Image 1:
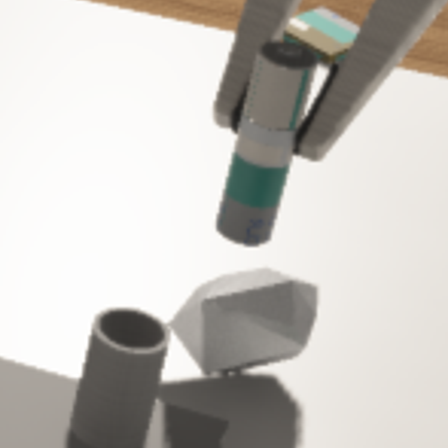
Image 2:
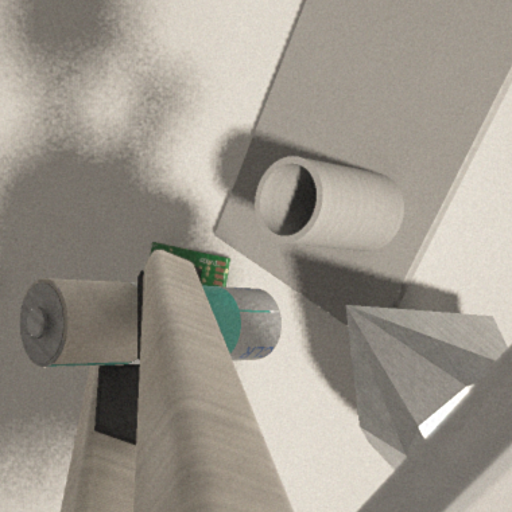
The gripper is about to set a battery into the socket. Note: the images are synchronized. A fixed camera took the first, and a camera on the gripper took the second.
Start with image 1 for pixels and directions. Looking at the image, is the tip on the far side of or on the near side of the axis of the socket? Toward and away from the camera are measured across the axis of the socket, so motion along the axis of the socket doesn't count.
far side
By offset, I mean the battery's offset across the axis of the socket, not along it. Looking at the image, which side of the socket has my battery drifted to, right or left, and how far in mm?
Right, 20.5 mm
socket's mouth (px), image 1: [131, 329]
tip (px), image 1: [242, 231]
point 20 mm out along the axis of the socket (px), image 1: [147, 261]
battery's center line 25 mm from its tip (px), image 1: [265, 144]
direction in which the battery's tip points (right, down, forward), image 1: [-0.12, 0.84, 0.53]
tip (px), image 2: [255, 323]
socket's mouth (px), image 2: [287, 199]
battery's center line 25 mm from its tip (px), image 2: [159, 323]
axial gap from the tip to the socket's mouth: 21.5 mm
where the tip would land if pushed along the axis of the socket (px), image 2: [323, 324]
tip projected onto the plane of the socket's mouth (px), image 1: [224, 302]
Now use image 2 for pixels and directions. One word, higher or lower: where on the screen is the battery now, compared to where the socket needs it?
lower
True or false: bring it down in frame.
False
